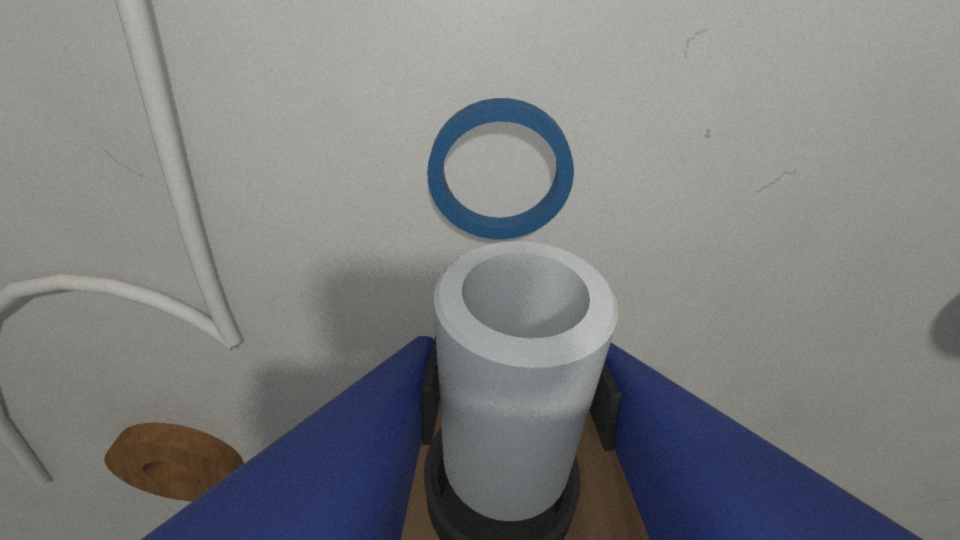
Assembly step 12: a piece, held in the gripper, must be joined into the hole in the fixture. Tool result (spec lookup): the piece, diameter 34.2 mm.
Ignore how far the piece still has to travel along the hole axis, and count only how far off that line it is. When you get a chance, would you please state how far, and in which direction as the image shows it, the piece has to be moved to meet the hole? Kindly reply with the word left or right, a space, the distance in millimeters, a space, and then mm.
left 0.9 mm
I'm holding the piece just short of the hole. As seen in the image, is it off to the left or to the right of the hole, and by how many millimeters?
To the right, 0.9 mm
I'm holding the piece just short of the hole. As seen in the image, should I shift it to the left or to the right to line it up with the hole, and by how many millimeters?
To the left, 0.9 mm
